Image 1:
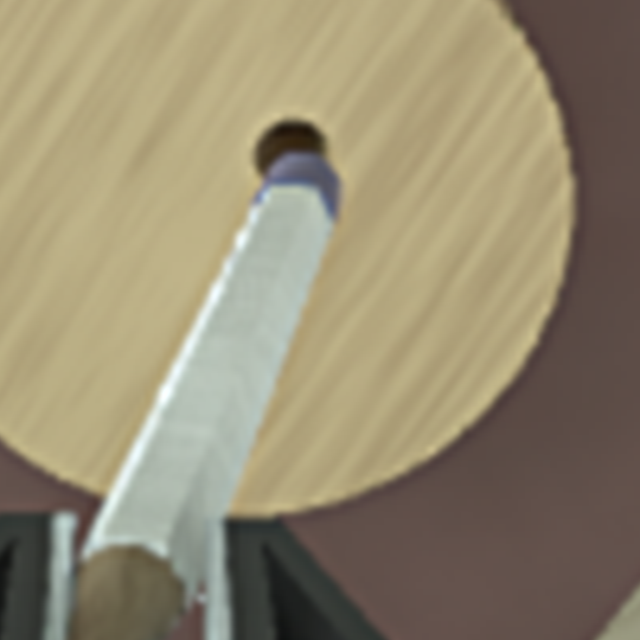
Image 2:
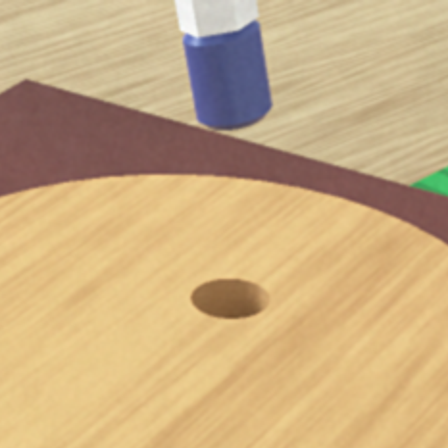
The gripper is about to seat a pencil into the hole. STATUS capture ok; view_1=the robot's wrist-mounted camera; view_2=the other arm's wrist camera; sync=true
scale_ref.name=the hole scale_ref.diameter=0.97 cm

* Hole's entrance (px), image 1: [292, 155]
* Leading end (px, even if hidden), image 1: [304, 189]
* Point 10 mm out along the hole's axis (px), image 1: [297, 187]
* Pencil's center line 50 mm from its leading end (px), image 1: [232, 355]
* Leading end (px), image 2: [235, 119]
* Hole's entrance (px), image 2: [230, 298]
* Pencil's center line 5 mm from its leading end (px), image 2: [228, 78]
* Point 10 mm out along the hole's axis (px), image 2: [232, 225]
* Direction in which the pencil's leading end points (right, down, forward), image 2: [0.21, 0.84, 0.50]
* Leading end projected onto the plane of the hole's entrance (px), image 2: [230, 279]
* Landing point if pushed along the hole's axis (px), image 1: [293, 120]

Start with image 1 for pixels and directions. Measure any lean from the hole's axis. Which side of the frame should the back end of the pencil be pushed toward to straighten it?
Right

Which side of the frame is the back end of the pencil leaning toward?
Left

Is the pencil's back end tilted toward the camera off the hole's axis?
Yes

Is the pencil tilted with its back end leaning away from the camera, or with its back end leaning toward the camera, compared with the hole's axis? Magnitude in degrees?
Toward, 7.3 degrees

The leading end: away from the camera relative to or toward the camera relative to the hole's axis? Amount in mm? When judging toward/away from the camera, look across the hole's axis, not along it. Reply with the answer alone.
Toward, 4.5 mm

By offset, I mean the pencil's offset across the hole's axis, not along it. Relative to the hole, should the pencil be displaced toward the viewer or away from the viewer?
Away from the viewer

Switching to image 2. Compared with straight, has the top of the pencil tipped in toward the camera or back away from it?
It has tipped 5.2 degrees back away from the camera.

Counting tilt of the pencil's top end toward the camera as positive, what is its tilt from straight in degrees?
-5.2°
